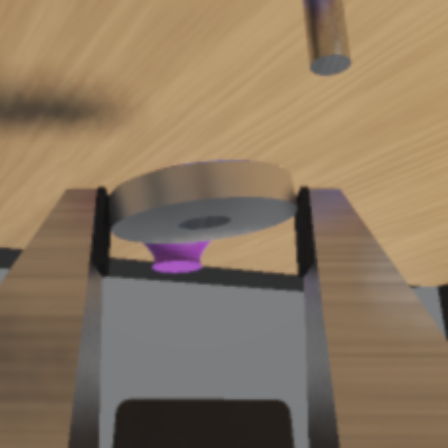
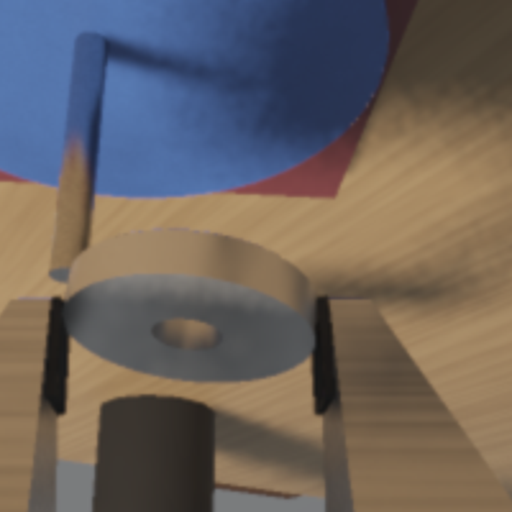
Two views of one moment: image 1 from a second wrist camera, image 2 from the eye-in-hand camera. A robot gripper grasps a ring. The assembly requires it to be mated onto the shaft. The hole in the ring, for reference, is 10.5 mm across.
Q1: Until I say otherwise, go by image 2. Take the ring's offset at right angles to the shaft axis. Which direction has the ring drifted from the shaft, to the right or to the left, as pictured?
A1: It has drifted to the right.
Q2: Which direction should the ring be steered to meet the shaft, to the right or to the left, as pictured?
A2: It should be steered to the left.
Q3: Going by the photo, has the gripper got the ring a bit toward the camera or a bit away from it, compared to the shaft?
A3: A bit toward the camera, 26 mm.
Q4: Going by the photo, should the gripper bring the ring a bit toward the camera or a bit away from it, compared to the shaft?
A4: A bit away from the camera, 26 mm.
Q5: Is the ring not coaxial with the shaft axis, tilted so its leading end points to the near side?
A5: No
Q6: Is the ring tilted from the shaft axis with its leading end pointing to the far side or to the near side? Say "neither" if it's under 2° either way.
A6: Far side
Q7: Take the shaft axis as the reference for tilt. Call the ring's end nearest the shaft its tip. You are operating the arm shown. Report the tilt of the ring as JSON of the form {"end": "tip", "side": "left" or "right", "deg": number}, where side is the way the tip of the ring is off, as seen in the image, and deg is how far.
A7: {"end": "tip", "side": "right", "deg": 5}
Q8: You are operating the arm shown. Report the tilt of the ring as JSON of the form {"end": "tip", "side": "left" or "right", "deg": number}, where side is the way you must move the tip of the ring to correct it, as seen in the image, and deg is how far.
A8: {"end": "tip", "side": "left", "deg": 5}
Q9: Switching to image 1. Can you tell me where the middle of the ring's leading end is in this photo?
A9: [200, 189]
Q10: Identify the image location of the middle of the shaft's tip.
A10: [330, 65]
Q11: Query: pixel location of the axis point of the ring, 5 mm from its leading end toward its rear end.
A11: [203, 214]
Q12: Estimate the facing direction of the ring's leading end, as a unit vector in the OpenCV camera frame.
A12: [-0.11, -0.95, 0.29]
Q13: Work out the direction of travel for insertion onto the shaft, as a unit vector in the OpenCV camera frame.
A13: [-0.03, -0.93, 0.36]
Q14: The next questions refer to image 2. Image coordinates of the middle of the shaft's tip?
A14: [68, 276]
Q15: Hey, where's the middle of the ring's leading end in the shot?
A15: [192, 293]
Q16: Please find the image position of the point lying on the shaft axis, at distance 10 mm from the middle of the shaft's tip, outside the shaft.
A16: [63, 327]
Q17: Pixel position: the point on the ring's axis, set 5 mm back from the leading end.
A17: [188, 324]
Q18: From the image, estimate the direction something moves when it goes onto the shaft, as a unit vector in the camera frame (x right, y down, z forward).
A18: [0.04, -0.91, 0.41]
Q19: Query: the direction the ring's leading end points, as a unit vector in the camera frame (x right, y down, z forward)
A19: [0.12, -0.88, 0.47]
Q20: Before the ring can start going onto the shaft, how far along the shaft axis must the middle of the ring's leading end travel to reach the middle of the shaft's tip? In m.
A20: 0.013 m
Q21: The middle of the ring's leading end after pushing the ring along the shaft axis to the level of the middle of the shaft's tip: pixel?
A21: [194, 215]
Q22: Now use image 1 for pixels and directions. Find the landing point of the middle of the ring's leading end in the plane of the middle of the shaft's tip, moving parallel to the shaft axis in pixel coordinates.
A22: [198, 129]
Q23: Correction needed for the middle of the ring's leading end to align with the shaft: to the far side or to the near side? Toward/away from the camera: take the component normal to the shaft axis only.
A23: Near side
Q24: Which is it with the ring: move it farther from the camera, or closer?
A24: Move it closer to the camera, 21 mm.
